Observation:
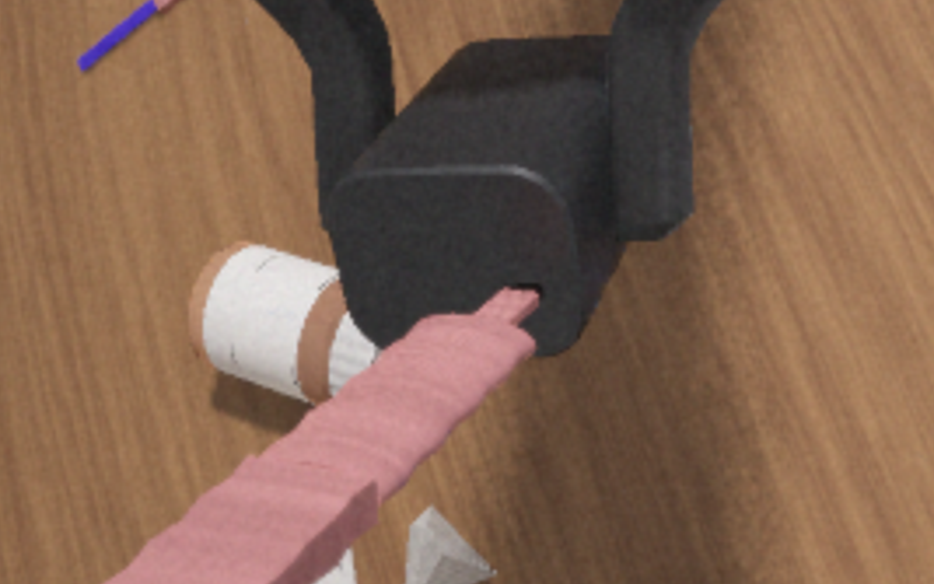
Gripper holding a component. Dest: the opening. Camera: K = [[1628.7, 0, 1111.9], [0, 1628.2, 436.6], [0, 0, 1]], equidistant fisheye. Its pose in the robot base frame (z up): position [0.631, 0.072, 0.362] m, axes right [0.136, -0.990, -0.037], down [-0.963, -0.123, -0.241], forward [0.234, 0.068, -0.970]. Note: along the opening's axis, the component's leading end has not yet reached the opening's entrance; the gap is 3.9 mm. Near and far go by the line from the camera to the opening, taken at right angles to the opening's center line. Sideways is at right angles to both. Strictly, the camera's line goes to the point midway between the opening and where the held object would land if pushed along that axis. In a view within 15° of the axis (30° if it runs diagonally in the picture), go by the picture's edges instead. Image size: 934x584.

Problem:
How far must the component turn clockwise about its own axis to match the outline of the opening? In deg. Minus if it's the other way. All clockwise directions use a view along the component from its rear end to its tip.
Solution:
-7

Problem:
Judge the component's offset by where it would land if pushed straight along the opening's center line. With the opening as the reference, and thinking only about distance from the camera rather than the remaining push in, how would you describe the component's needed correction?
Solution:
Further from the camera

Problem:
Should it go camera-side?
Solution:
No.

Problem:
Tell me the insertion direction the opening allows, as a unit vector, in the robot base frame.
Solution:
[0.74, 0.12, -0.66]

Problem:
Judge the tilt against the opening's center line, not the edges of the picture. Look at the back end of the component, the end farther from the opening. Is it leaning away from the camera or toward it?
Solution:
Toward it

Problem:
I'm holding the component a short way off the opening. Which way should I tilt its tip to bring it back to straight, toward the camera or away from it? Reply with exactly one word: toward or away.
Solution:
toward

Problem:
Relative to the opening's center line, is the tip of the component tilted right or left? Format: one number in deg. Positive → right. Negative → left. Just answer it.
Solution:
8

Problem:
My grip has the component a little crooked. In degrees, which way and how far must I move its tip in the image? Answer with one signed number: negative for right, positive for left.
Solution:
8°

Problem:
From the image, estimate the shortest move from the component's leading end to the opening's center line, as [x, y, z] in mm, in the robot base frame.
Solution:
[-1.3, 1.2, -1.3]

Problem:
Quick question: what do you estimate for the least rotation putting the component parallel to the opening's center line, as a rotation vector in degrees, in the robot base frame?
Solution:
[2, -13, 0]

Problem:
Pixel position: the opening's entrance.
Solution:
(523, 292)

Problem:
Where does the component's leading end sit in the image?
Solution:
(520, 297)

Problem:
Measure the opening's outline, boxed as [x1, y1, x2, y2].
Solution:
[502, 284, 544, 300]

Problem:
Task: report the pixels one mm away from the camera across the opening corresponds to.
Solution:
8.7

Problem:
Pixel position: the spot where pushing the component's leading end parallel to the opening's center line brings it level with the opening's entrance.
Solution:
(533, 276)
